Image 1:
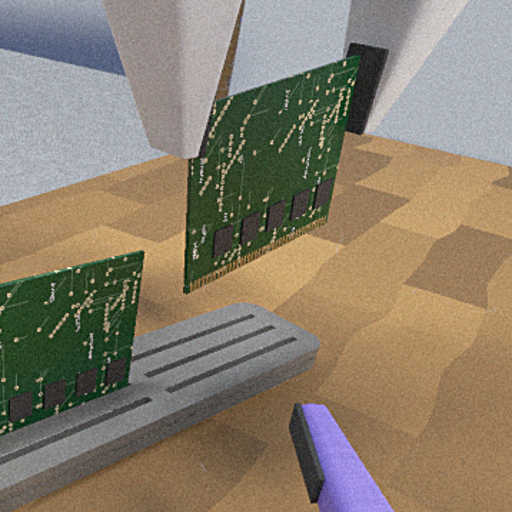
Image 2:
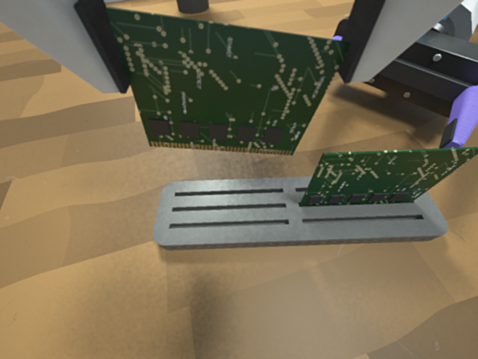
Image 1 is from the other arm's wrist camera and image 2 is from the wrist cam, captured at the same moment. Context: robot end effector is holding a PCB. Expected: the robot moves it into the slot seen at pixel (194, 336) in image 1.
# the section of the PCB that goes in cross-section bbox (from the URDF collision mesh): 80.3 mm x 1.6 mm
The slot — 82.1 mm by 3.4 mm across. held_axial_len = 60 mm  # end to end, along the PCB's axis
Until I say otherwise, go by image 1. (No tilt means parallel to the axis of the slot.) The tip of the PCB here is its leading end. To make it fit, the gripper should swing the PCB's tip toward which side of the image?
Left
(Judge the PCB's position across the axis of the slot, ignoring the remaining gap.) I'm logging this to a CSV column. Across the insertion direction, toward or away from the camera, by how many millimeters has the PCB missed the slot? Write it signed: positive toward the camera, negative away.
15.0
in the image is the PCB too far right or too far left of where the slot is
too far right
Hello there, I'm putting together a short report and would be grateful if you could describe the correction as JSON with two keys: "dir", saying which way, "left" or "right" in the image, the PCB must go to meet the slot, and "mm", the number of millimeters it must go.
{"dir": "left", "mm": 19.1}
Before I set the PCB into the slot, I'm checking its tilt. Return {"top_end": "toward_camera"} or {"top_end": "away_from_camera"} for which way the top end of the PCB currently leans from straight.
{"top_end": "toward_camera"}
